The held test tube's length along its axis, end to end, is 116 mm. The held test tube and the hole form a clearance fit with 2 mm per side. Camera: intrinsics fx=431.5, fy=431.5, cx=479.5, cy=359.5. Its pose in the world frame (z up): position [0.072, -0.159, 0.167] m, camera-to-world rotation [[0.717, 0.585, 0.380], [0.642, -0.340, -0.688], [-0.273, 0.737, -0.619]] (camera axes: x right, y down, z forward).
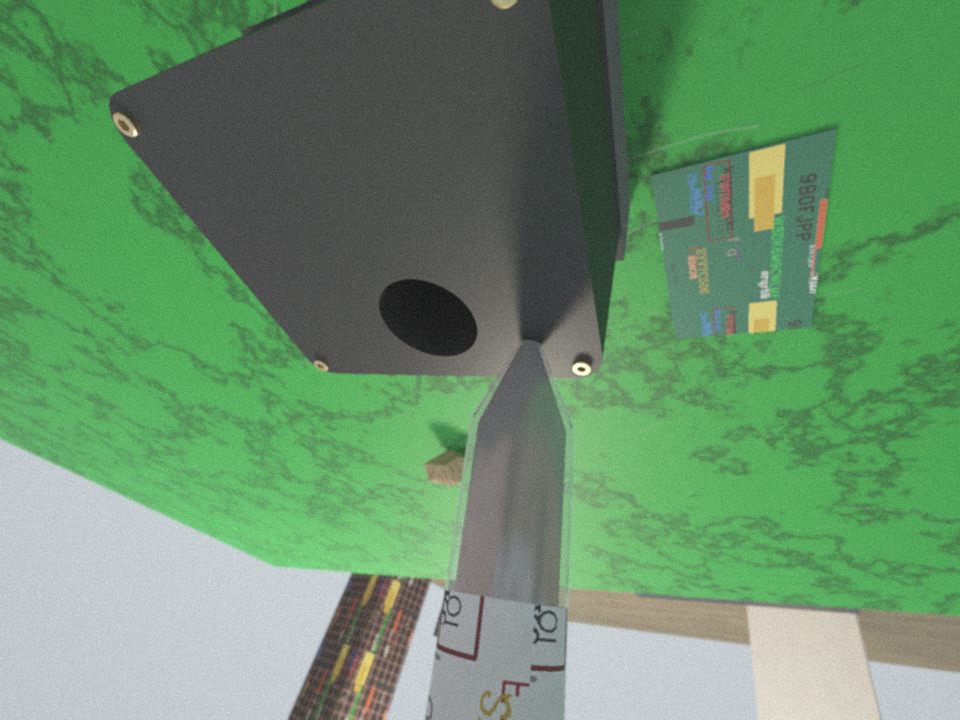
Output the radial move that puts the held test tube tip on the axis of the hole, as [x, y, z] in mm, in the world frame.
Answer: [-21.4, -18.4, 0.0]
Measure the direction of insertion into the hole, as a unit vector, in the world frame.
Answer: [0.00, 0.00, -1.00]
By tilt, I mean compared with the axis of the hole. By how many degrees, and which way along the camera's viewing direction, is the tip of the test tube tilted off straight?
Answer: 10° toward the camera
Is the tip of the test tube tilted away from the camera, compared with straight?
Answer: No
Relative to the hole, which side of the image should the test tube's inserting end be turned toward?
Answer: Right
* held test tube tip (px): [529, 345]
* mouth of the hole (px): [427, 320]
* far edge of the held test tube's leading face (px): [525, 351]
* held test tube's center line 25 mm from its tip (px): [520, 439]
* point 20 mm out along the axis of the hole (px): [398, 377]
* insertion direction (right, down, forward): [0.27, -0.74, 0.62]
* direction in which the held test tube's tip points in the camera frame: [0.13, -0.88, 0.46]
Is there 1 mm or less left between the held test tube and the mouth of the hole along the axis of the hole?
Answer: yes
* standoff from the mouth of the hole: 0.9 mm
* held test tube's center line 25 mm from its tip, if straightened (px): [506, 426]
